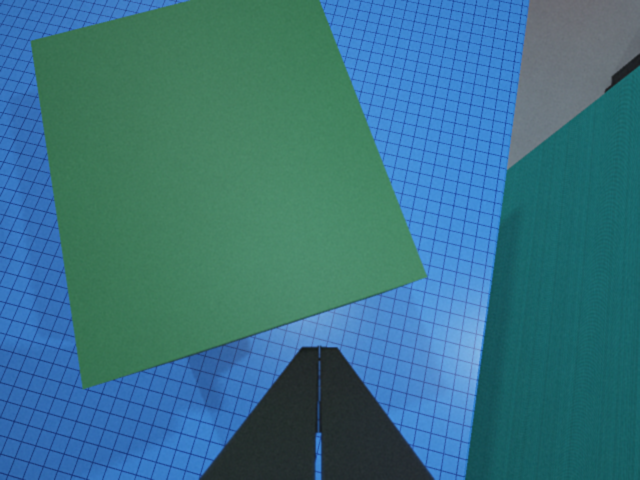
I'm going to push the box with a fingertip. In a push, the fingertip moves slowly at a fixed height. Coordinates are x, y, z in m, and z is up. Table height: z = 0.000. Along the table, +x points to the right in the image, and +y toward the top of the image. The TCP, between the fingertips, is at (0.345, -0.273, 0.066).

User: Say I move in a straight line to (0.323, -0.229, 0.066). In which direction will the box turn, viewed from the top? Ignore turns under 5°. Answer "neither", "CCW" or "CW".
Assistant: neither

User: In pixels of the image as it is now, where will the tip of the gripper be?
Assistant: (270, 264)

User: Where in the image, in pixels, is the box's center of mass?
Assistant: (238, 190)

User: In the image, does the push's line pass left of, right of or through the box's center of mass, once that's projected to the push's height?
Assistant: Through it

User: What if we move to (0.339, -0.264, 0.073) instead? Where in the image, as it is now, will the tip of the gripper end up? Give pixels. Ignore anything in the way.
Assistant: (304, 343)

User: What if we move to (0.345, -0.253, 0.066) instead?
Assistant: (319, 316)
